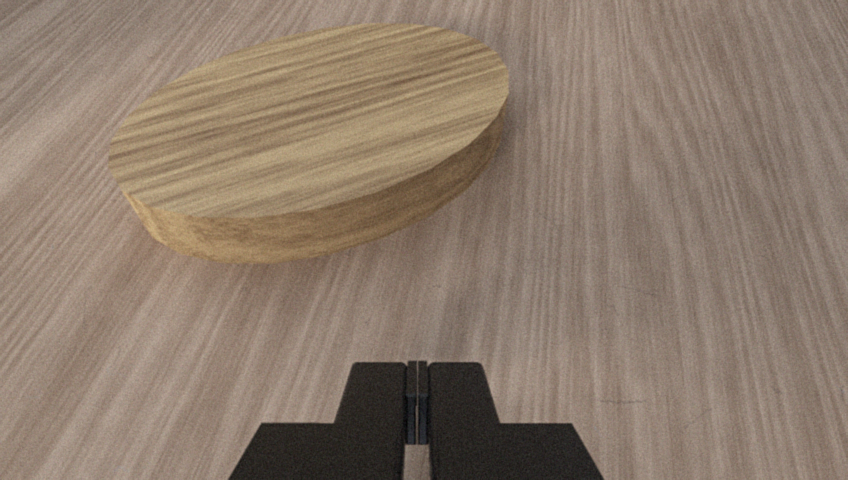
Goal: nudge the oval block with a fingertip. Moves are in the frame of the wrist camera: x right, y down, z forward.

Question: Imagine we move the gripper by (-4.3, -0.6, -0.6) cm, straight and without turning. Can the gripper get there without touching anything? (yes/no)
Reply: yes
